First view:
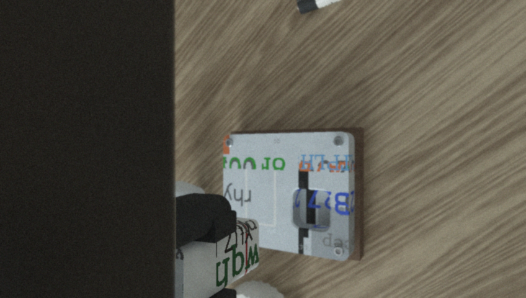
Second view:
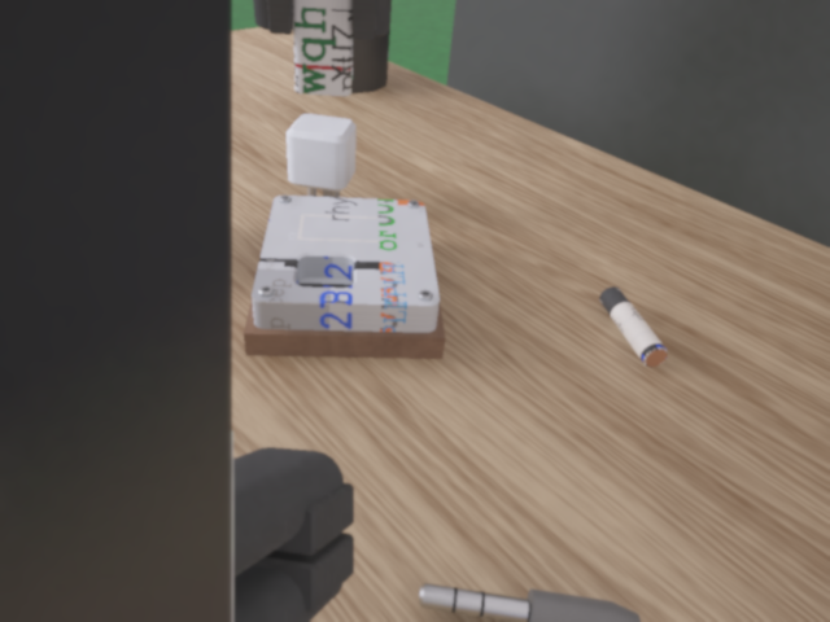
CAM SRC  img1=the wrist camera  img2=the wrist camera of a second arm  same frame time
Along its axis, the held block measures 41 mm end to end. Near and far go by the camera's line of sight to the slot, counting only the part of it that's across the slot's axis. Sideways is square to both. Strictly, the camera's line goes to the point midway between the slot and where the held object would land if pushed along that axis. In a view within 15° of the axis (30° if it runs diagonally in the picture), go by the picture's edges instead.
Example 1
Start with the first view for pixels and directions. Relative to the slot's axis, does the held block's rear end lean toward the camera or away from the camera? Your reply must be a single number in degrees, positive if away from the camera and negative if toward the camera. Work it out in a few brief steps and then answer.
If it were straight, the held block would be seen about 36° from end-on
It's seen about 36° from end-on
Its rear end leans 36 - 36 = 0°
Final answer: 0

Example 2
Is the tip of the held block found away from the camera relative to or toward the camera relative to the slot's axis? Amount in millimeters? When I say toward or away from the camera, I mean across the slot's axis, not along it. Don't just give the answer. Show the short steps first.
The first view: tip at (238, 240), slot at (310, 209)
The second view: tip at (324, 85), slot at (325, 269)
Let g be the gap along the axis, d the offset away from the first view's camera, and s the offset downward in the first view
s ≈ -0.7 mm
In the first view it looks 30.5 mm out along the axis: 0.39 g + 0.92 d = 30.5
In the second view it looks 62.6 mm out along the axis: 0.83 g + 0.51 d - 0.24 s = 62.6
Solving: g = 74.2 mm, d = 1.7 mm
Final answer: away, 1.7 mm
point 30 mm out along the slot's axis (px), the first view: (289, 219)
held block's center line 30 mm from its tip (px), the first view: (185, 265)
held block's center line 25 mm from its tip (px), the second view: (323, 6)
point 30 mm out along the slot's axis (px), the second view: (325, 204)
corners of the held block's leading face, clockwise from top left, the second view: (299, 75), (351, 78), (351, 96), (294, 93)
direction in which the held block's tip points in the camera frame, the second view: [-0.07, 0.79, 0.61]
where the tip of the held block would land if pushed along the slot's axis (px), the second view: (325, 267)
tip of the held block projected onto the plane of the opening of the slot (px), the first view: (307, 209)
